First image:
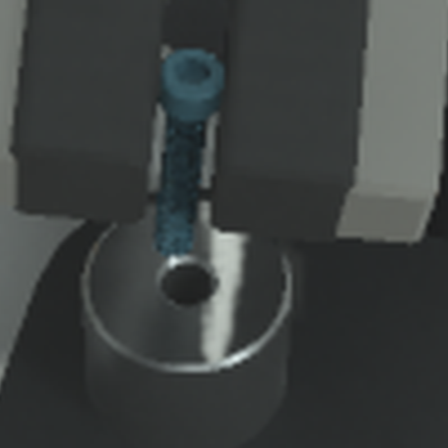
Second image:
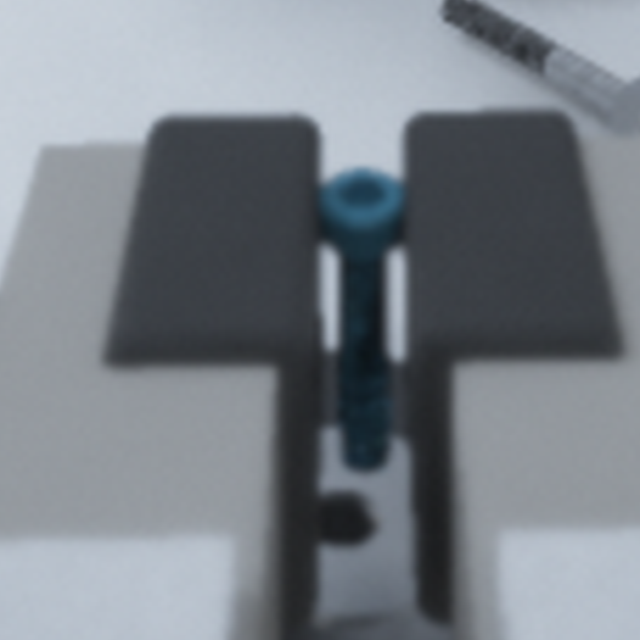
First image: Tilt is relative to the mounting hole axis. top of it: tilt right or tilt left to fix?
left
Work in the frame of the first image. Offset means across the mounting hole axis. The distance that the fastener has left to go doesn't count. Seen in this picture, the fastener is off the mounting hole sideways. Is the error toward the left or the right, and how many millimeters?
Toward the left, 1.0 mm
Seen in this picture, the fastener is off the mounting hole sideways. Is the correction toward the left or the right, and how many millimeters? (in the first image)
Toward the right, 1.0 mm
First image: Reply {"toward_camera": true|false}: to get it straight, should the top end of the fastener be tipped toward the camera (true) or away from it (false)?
{"toward_camera": true}
